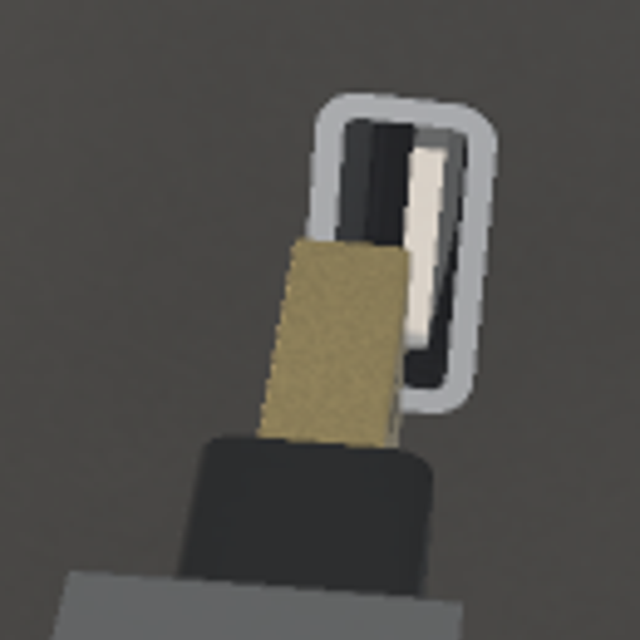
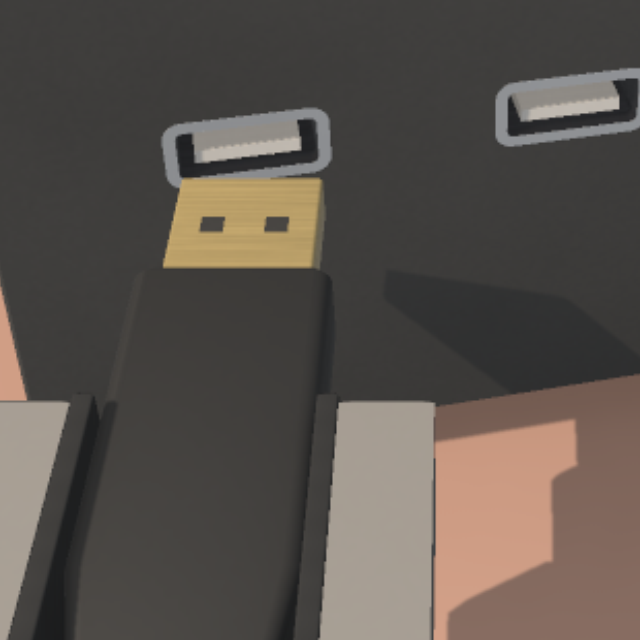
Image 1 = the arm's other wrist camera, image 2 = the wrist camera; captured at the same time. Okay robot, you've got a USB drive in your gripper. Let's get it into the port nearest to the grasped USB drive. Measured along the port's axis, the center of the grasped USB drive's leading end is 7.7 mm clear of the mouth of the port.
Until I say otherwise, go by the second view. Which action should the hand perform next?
Swing the USB drive's back end 11.6 degrees to the right and 2.4 degrees nearer to the camera, pivoting on its tip. Move the USB drive 0.9 mm further from the camera. Then guide it straight in.
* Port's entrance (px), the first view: [395, 256]
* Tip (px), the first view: [348, 352]
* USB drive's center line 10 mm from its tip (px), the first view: [318, 540]
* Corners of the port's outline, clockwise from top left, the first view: [344, 115], [470, 130], [445, 391], [324, 377]
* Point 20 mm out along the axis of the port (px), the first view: [322, 536]
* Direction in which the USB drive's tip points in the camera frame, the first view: [0.00, -0.58, 0.81]
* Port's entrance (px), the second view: [248, 148]
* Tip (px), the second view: [254, 196]
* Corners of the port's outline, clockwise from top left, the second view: [174, 134], [316, 117], [319, 161], [180, 179]
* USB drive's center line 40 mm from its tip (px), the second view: [184, 633]
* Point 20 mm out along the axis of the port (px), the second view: [269, 305]
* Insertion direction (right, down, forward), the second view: [-0.20, -0.53, 0.82]
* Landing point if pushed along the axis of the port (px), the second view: [247, 140]
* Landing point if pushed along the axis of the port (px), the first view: [374, 254]
